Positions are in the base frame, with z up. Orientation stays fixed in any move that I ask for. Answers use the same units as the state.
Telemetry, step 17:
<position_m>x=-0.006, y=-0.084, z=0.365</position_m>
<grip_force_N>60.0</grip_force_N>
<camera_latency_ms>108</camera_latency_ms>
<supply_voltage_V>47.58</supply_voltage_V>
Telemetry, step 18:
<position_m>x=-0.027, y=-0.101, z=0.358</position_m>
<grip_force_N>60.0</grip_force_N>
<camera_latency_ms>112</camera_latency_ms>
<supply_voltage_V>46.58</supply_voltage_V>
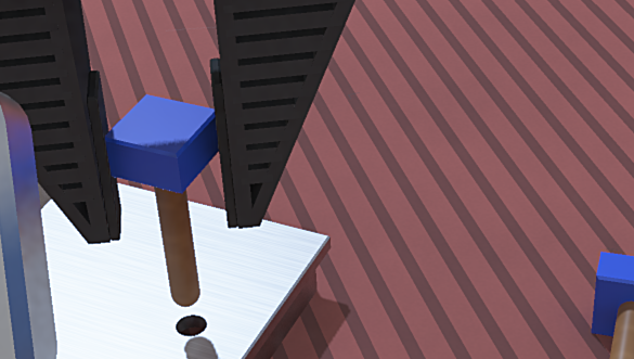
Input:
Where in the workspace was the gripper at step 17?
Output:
x=-0.006, y=-0.084, z=0.365
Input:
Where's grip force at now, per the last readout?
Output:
60.0 N
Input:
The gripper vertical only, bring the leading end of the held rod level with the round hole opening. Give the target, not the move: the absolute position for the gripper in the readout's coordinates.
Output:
x=-0.027, y=-0.101, z=0.352
